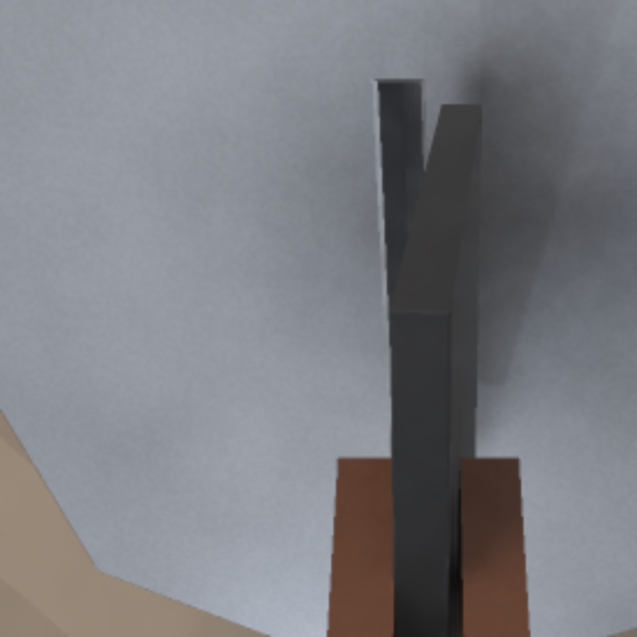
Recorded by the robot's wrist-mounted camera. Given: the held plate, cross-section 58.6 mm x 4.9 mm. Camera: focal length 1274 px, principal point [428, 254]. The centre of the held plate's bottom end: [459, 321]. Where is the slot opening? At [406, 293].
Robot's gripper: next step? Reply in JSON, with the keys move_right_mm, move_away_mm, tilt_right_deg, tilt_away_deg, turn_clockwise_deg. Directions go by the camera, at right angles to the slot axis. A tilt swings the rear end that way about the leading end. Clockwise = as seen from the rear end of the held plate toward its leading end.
{"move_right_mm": -7.7, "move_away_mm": 2.5, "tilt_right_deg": -2, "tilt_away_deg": -2, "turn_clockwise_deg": -2}
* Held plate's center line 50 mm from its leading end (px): [428, 554]
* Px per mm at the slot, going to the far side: 6.6
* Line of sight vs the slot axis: 24 deg
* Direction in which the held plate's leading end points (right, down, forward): [0.08, -0.39, 0.92]
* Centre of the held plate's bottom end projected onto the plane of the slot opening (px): [465, 291]
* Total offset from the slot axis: 8.1 mm
